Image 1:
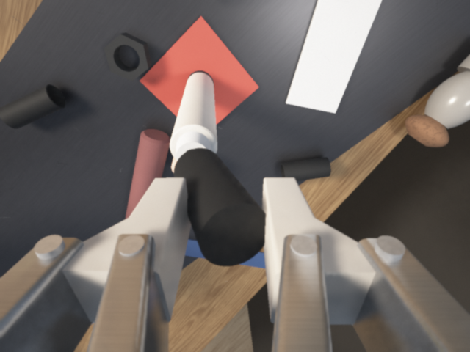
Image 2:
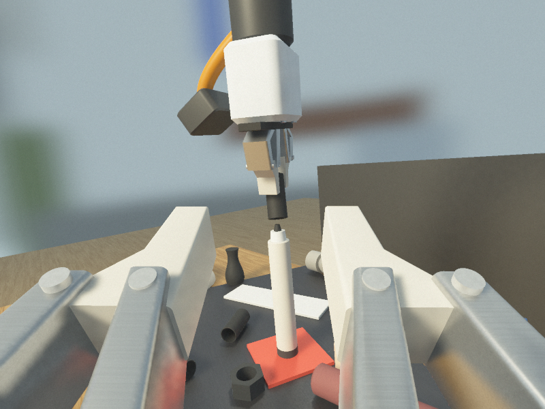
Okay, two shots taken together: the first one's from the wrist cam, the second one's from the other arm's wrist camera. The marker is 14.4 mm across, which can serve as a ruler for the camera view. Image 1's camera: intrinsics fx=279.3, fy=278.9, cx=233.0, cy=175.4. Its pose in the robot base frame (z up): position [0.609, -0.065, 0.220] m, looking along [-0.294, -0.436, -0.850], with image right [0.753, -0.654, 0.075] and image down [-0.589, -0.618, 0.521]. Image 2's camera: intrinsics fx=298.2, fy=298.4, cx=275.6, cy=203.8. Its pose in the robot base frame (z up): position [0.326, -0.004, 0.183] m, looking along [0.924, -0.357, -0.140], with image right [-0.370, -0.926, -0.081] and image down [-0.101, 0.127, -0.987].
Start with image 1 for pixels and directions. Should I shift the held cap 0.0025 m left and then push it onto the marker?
Not yet. Tilt the held cap's back end 13.8 deg left and 8.5 deg away from the camera, pivoting on its leading end. Then make that move, and slide it straight on.
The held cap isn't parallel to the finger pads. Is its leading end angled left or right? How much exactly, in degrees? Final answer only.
Left, 20.4 deg
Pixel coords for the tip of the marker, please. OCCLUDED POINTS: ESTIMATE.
(192, 164)
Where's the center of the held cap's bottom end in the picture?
(198, 171)
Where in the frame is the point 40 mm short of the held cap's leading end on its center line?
(235, 235)
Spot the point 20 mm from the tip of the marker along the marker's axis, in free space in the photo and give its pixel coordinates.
(188, 195)
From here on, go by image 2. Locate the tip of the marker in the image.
(277, 224)
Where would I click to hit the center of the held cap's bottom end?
(277, 218)
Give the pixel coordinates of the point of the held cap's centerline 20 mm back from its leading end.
(275, 196)
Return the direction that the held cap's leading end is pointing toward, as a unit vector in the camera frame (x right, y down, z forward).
[0.09, 0.99, -0.14]
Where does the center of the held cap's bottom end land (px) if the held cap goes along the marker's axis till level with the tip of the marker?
(278, 223)
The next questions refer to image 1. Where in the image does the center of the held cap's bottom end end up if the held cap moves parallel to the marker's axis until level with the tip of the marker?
(198, 164)
